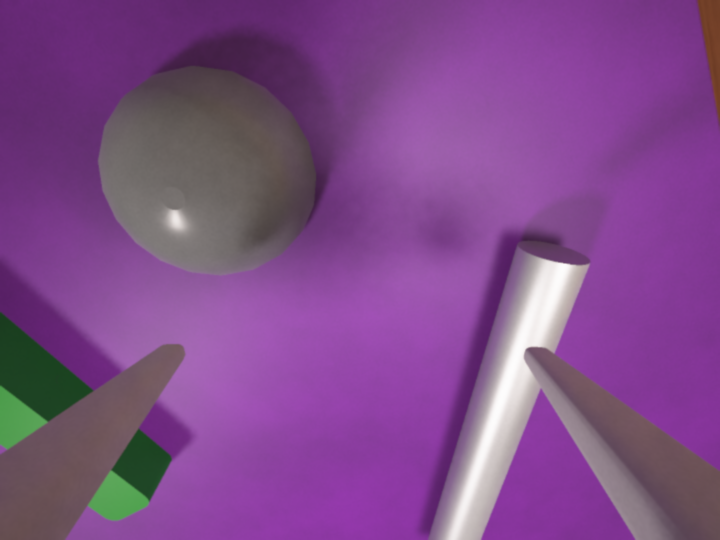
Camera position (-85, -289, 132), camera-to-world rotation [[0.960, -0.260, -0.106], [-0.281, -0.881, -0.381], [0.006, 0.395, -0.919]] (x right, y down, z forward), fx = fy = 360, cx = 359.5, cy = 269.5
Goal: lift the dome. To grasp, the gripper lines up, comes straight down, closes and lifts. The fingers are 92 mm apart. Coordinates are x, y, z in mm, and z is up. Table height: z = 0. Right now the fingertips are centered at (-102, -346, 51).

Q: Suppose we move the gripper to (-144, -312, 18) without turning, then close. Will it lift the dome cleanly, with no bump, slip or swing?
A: No

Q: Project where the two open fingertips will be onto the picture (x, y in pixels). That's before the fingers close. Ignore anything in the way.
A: (66, 237) and (344, 240)
